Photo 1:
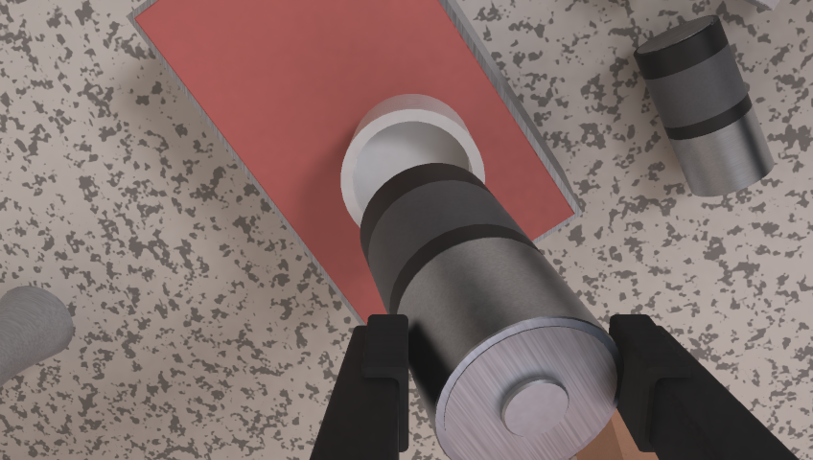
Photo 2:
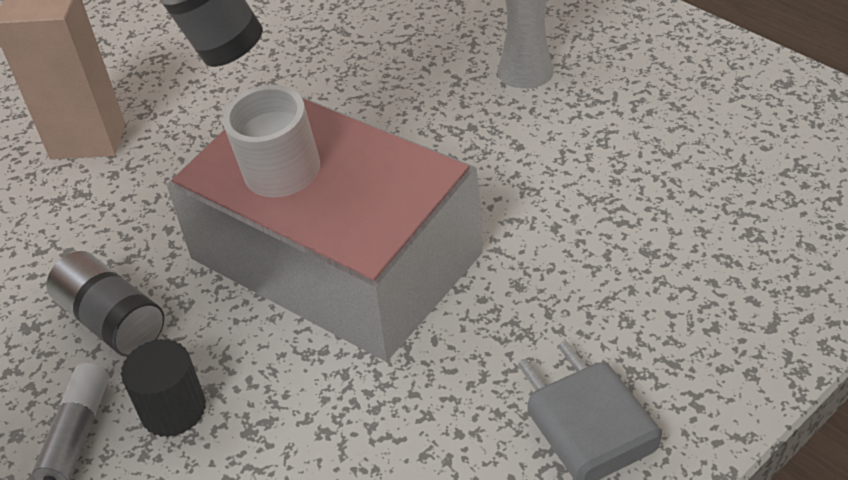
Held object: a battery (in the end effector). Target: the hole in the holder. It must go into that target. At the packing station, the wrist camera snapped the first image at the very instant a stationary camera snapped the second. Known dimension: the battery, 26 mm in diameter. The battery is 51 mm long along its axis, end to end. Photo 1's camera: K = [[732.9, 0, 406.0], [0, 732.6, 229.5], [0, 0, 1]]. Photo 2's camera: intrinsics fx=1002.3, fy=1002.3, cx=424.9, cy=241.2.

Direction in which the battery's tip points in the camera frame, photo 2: [0.40, 0.65, 0.64]
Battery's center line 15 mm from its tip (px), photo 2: (212, 13)
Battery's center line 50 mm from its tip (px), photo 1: (532, 403)
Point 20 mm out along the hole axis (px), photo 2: (250, 75)
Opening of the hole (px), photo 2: (263, 112)
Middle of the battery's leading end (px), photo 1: (428, 227)

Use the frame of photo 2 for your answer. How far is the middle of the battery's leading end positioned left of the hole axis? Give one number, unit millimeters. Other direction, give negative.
2.6

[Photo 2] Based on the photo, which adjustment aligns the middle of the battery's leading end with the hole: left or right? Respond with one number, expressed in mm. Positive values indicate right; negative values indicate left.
2.6
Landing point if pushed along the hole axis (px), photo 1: (423, 184)

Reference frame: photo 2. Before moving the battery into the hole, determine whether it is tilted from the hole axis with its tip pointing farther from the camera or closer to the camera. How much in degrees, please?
Closer, 10 degrees

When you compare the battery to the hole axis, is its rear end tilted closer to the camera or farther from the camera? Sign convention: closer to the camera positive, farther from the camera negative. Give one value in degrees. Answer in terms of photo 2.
-10

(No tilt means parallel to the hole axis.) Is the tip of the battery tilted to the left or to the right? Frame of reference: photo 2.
The tip is tilted to the right.

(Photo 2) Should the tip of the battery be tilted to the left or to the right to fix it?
The tip should be tilted to the left.
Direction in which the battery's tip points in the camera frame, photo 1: [-0.24, -0.45, 0.86]
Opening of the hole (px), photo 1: (412, 181)
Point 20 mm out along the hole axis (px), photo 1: (413, 203)
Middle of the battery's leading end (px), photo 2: (233, 44)
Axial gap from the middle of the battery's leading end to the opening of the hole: 35.6 mm
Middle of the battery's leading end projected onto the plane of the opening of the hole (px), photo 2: (256, 113)

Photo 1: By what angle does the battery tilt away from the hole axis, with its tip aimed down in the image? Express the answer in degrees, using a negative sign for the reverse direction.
-11
